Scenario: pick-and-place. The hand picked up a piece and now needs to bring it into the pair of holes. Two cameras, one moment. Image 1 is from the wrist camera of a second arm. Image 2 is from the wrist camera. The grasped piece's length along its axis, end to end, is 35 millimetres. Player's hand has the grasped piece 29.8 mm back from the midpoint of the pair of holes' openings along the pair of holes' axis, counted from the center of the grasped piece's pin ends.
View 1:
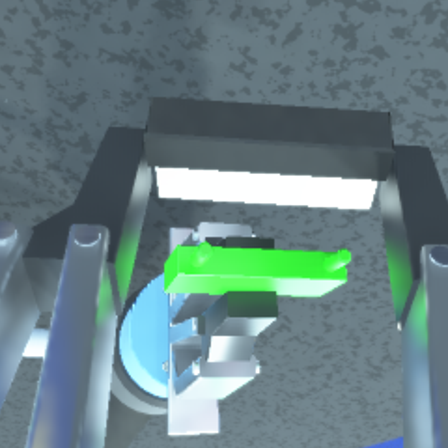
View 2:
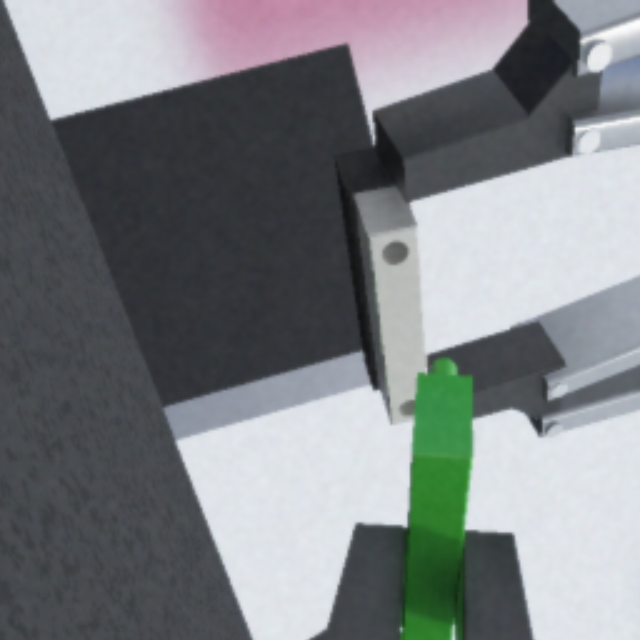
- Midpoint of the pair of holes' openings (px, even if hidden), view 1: x=265, y=189
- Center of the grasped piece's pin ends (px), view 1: x=277, y=252
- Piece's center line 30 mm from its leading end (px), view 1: x=248, y=277
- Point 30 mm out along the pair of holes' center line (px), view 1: x=260, y=254
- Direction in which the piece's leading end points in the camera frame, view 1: [0.32, -0.36, -0.87]
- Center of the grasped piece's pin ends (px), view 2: x=436, y=464
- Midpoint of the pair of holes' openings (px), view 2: x=403, y=338
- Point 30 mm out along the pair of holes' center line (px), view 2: x=439, y=446
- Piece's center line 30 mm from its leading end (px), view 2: x=432, y=567
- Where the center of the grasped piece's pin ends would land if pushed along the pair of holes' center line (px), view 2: x=401, y=357
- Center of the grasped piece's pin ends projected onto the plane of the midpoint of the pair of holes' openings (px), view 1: x=285, y=187

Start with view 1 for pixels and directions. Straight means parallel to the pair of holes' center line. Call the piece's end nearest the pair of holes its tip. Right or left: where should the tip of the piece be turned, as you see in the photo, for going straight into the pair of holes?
left

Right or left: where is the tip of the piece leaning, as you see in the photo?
right

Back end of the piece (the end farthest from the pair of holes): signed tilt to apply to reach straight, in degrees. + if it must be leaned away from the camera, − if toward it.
-15°

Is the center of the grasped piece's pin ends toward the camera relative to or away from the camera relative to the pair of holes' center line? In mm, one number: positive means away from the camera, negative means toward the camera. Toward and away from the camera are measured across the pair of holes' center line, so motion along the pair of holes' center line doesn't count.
+1.1

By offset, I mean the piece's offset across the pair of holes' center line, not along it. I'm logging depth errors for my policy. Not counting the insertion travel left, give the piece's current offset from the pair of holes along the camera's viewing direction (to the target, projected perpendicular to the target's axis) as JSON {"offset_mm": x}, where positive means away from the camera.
{"offset_mm": 1.1}

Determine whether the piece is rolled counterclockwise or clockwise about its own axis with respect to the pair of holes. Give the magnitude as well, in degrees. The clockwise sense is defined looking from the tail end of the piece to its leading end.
Clockwise, 8°
